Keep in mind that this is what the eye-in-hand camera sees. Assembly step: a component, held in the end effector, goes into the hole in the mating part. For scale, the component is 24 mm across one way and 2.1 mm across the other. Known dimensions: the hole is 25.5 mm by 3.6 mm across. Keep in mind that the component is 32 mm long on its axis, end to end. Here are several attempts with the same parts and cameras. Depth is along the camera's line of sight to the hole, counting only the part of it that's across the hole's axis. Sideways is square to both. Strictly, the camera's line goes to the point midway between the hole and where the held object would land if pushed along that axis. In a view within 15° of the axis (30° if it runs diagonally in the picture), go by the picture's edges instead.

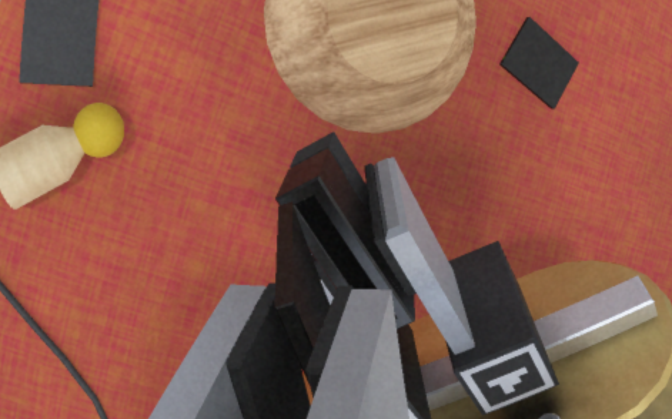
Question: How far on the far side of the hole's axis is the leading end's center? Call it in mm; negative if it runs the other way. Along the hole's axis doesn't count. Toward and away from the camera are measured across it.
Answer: -1.1

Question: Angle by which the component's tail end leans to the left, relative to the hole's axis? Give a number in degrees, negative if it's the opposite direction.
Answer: -8

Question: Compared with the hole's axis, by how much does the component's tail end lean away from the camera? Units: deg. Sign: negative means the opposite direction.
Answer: -6
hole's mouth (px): (346, 264)

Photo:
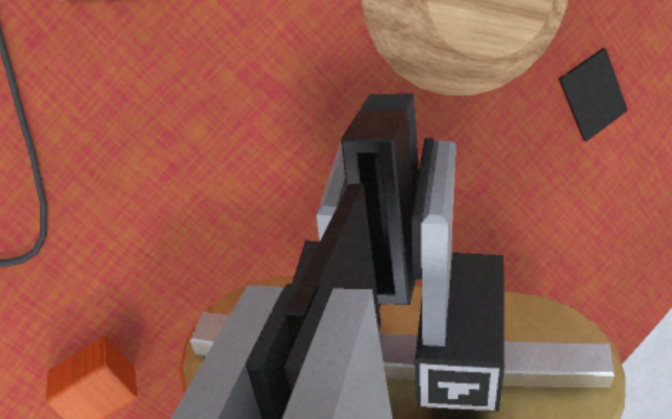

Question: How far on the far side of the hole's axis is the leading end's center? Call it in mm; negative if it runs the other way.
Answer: 0.0

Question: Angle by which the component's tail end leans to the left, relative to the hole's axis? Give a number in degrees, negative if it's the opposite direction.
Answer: 0

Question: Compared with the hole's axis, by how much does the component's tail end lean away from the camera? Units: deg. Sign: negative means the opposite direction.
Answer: 0
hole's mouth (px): (376, 227)
